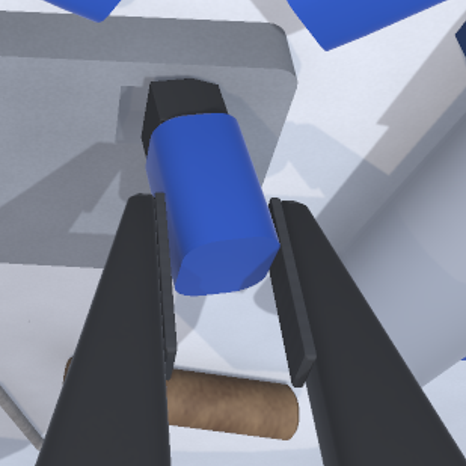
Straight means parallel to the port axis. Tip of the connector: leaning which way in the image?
Left
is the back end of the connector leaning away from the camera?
yes
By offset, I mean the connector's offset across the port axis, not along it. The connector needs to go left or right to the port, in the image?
Left
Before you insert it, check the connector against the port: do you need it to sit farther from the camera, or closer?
Farther
